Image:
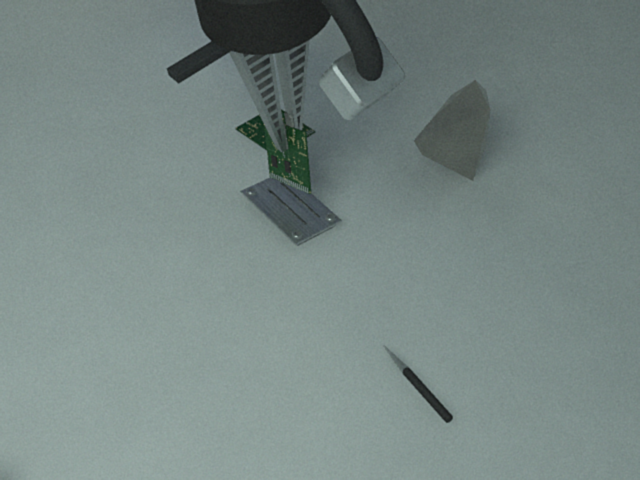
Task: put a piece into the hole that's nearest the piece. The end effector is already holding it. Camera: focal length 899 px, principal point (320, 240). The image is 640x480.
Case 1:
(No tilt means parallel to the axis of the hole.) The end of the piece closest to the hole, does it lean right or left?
It leans right.
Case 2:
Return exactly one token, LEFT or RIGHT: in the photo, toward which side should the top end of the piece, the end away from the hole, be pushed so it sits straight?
RIGHT
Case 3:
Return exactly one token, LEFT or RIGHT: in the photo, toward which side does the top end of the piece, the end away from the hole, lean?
LEFT
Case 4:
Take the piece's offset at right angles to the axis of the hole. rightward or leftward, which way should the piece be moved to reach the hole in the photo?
leftward
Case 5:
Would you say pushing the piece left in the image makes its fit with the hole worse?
No
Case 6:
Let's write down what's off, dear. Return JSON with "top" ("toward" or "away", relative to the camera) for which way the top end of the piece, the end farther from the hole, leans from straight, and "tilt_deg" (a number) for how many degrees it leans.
{"top": "away", "tilt_deg": 17.5}
